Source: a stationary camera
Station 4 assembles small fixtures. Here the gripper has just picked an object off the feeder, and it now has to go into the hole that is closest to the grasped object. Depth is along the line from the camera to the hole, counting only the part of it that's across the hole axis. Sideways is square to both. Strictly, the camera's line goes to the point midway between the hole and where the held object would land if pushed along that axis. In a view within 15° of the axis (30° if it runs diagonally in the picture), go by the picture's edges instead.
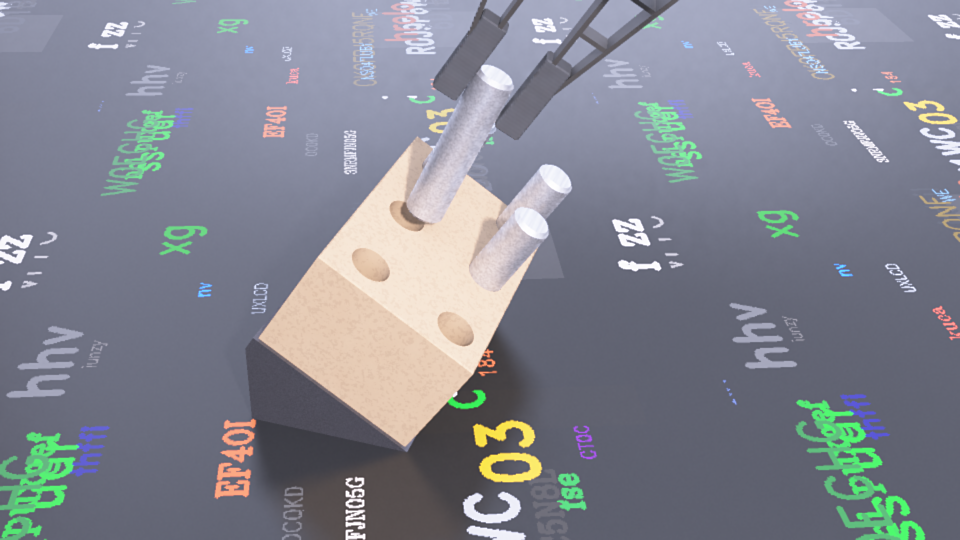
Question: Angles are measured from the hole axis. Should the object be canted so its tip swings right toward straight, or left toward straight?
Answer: Left

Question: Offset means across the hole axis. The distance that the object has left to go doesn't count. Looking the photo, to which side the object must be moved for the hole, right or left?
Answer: Left

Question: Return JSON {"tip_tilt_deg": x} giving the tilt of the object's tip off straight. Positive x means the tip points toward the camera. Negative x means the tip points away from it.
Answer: {"tip_tilt_deg": 5}

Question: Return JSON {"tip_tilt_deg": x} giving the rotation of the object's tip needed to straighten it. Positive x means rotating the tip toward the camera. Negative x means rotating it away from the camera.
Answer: {"tip_tilt_deg": -5}

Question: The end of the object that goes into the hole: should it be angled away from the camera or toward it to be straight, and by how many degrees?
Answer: Away from the camera, 5°

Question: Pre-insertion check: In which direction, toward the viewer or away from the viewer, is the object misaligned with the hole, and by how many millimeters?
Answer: Away from the viewer, 4.4 mm
